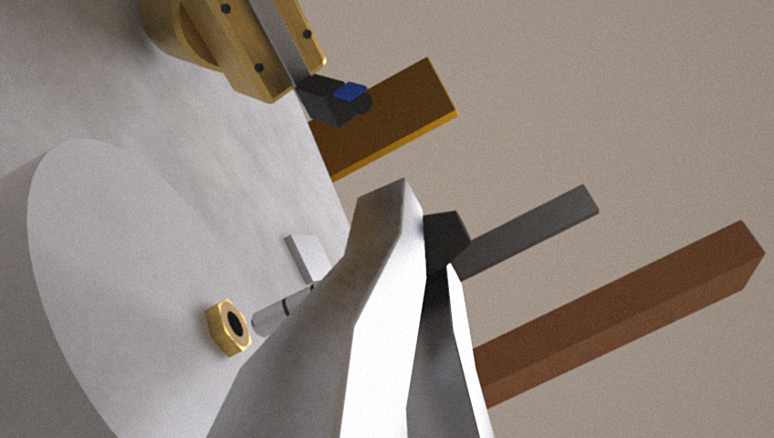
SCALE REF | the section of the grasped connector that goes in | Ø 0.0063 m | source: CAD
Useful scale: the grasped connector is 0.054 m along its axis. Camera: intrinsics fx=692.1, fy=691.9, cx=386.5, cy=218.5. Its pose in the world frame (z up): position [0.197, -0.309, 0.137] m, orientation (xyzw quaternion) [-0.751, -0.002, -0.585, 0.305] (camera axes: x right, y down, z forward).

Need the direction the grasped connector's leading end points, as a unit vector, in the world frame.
[0.02, 0.03, -1.00]
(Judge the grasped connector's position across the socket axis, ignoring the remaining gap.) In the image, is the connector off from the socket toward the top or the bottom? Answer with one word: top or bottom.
bottom
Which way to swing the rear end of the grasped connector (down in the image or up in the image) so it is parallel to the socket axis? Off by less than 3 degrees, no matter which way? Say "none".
none
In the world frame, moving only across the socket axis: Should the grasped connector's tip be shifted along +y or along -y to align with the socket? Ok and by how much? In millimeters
3.9 mm +y
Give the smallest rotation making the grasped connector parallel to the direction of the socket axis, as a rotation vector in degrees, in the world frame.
[-2, 1, 0]
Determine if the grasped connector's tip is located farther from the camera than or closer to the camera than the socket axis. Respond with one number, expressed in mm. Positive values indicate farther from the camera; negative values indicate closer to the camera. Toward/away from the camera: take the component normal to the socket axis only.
-3.0
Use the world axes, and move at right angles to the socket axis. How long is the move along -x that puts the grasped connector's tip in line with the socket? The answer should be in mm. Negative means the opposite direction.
-1.5
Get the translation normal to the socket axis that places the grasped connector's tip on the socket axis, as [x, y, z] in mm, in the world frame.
[1.5, 3.9, 0.0]
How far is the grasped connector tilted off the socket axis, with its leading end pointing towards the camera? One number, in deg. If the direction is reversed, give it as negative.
-2
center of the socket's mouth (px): [235, 324]
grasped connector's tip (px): [256, 326]
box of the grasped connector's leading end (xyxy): [251, 318, 261, 335]
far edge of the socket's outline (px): [240, 321]
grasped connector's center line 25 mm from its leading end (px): [349, 281]
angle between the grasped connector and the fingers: 94 degrees
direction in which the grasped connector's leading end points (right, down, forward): [-0.88, 0.44, 0.16]
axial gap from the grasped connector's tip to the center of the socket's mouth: 5.6 mm
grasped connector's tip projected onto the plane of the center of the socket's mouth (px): [236, 337]
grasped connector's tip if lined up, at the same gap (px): [255, 313]
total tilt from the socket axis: 2 degrees
